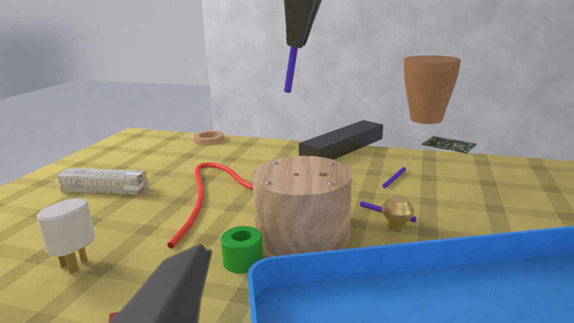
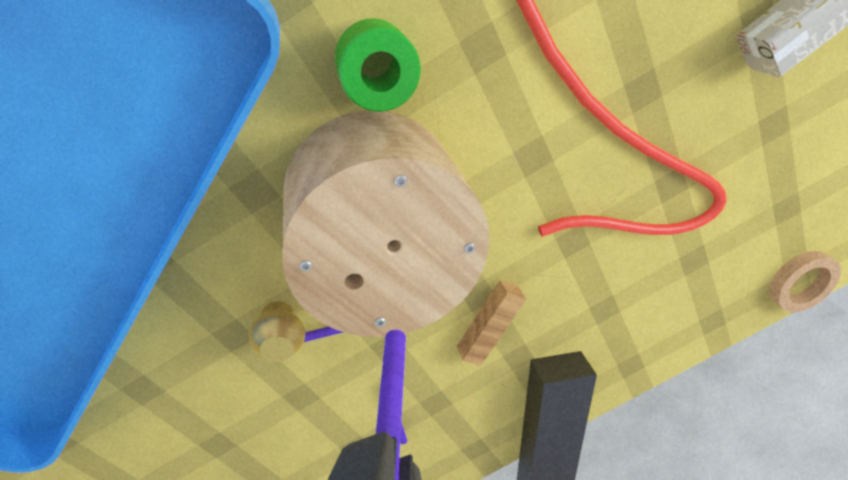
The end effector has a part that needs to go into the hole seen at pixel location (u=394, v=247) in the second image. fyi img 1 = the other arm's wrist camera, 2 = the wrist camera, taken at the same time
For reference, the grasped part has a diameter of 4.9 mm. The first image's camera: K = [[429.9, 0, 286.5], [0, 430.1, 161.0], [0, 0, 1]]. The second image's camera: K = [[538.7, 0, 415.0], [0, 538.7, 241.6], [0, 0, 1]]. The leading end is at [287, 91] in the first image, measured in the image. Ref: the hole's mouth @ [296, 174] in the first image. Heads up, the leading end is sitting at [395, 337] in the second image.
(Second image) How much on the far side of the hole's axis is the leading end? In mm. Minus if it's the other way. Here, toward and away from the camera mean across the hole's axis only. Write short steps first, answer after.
The second image: leading end at [395, 337], hole at [394, 247]
The first image: leading end at [287, 91], hole at [296, 174]
Let g be the gap along the axis, d the offset away from the second image's camera, and s the offset to the right in the second image
s ≈ -6.7 mm
In the second image it looks 20.2 mm out along the axis: 0.54 g + 0.84 d + 0.03 s = 20.2
In the first image it looks 54.3 mm out along the axis: 0.92 g + 0.33 d + 0.22 s = 54.3
Solving: g = 67.5 mm, d = -19.1 mm
Answer: -19.1
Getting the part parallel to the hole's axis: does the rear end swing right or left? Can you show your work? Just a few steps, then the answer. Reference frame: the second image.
Leading end at [395, 337]
20 mm back along its center line: [390, 405]
If it were straight, that would be at [412, 402]
The difference has a component of 21.9 px left
At about 4.97 px/mm, that's 21.9 / 4.97 = 4.4 mm
Its rear end leans asin(4.4 / 20) = 13° that way, so its leading end points right
Answer: right
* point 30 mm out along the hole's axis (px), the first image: [296, 136]
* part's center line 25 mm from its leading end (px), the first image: [293, 54]
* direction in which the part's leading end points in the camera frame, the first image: [-0.15, 0.86, 0.49]
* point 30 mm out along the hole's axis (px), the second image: [410, 296]
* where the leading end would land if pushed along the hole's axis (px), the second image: [362, 206]
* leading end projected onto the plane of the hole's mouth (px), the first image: [289, 185]
